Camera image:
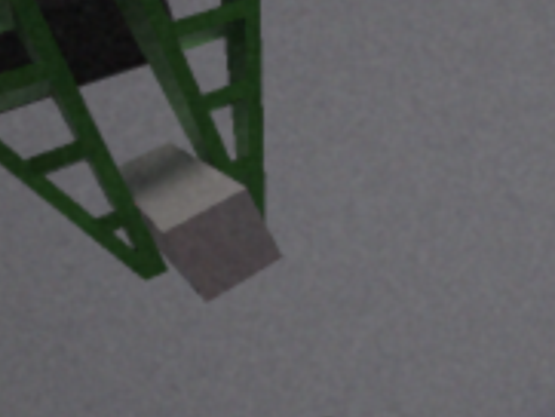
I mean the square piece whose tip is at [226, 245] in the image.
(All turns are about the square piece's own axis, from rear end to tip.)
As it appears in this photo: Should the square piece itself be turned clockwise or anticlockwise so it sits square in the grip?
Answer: Clockwise

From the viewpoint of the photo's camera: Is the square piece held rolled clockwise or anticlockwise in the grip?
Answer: Anticlockwise
